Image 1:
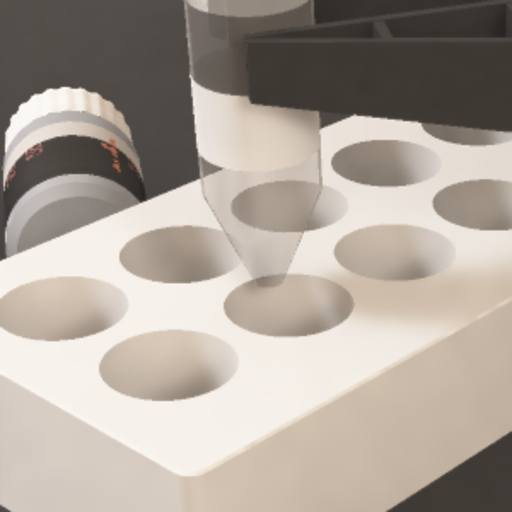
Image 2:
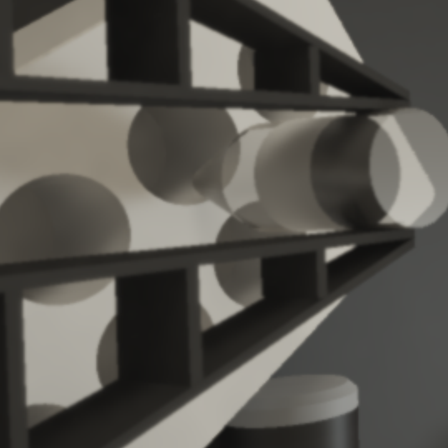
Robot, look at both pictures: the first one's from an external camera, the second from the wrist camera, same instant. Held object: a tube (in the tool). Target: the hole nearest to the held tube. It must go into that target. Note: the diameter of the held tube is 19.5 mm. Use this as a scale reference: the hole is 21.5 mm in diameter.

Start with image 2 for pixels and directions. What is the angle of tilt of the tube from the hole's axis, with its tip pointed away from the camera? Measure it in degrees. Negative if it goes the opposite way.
-2
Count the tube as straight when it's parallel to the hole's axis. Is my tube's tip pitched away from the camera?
No.
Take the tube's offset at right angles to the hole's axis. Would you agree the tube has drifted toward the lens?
No
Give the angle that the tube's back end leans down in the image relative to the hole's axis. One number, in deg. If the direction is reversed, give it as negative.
-1
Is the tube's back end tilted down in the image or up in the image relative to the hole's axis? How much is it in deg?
Up, 1 degree
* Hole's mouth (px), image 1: [289, 304]
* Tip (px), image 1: [268, 280]
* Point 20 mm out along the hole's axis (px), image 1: [285, 195]
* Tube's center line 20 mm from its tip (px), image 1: [261, 173]
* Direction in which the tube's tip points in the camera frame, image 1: [-0.03, 0.82, 0.57]
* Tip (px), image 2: [204, 181]
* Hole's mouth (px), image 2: [187, 146]
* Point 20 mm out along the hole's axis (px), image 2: [260, 143]
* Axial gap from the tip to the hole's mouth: 1.3 mm
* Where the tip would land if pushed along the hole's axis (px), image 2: [200, 181]
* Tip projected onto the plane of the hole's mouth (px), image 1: [269, 287]
